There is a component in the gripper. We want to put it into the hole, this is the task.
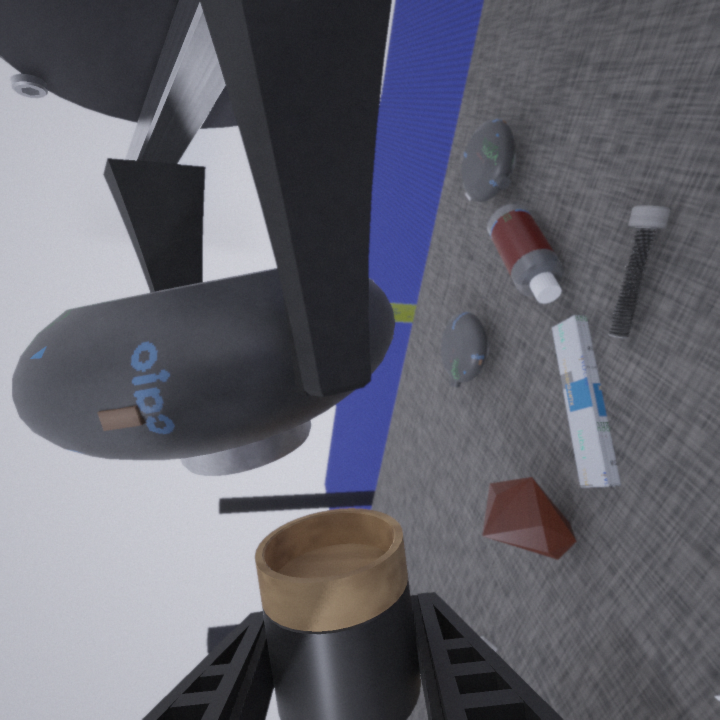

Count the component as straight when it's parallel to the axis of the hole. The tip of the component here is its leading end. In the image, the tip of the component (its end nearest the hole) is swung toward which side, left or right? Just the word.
right
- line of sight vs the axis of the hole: 64 deg
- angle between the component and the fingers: 10 deg
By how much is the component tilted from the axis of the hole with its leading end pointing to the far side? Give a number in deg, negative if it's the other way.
+8
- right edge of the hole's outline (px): (391, 526)
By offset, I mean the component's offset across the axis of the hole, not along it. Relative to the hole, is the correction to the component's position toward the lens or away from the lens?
Away from the lens
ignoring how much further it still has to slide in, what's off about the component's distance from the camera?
it's too close
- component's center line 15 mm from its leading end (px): (227, 363)
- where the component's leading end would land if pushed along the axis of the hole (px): (267, 567)
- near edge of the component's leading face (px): (249, 470)
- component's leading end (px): (249, 444)
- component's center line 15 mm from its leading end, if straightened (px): (237, 360)
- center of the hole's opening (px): (329, 539)
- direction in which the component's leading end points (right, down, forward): [0.19, 0.95, 0.24]
